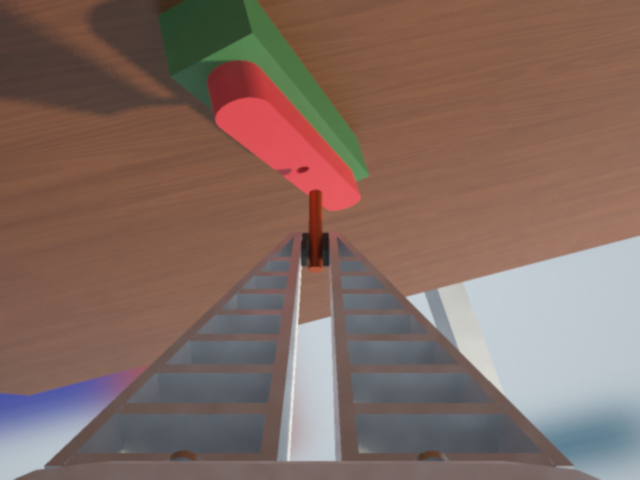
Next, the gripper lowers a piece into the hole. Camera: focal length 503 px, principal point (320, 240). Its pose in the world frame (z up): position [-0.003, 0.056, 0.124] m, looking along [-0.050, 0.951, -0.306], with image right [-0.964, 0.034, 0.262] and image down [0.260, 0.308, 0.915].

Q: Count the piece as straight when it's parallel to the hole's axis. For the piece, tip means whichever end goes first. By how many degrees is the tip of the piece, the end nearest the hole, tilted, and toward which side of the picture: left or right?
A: 14° to the right
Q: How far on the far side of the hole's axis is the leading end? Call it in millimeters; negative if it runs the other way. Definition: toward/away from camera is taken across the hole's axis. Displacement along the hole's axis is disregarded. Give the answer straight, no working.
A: +0.8
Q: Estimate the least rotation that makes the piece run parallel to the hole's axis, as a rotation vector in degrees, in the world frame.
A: [-8, -15, 0]
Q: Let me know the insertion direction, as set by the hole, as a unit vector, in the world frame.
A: [0.00, 0.00, -1.00]
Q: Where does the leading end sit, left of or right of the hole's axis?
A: Right
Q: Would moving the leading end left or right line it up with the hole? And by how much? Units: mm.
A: Left, 2.4 mm
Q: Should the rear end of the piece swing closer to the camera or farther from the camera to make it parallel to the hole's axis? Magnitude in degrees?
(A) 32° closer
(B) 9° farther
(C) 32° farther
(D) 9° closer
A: B
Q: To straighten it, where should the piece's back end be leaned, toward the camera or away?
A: It should be leaned away from the camera.
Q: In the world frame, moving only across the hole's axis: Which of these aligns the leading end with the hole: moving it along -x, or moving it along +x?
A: +x
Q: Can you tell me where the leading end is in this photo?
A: (315, 193)
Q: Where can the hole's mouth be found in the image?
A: (302, 169)
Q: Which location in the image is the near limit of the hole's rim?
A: (301, 166)
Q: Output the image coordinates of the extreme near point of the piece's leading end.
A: (315, 189)
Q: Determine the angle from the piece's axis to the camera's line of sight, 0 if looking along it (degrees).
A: 59°
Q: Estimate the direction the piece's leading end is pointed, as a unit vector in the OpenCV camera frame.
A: [0.00, -0.90, 0.44]
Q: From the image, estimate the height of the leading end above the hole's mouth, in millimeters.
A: 10.7 mm
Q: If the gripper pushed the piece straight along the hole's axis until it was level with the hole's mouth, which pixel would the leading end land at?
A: (308, 169)
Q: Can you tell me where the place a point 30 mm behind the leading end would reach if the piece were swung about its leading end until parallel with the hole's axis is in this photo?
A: (336, 264)
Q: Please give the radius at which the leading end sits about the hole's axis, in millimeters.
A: 2.6 mm
